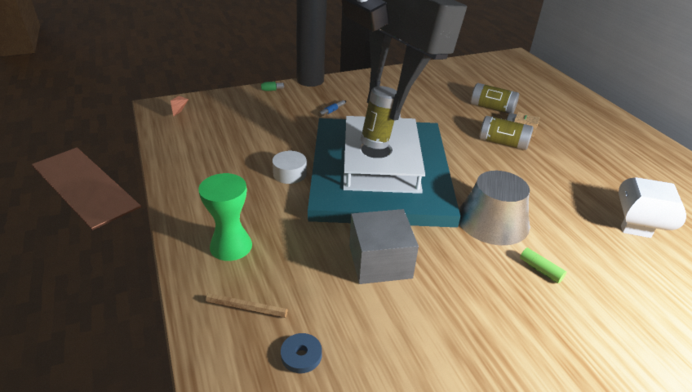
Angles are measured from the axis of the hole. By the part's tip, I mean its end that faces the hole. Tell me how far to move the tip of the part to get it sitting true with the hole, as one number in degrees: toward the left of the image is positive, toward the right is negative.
-8°

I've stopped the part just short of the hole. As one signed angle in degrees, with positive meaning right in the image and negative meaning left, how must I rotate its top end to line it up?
-8°

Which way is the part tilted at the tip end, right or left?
Left

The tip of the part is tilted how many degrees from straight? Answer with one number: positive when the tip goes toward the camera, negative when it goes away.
+7°

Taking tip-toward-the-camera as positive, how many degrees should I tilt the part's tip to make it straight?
-7 degrees

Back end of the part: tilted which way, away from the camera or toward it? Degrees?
Away from the camera, 7°

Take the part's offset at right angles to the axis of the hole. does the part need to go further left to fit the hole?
no

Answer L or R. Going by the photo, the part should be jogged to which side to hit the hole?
R

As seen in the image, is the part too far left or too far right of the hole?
Too far left
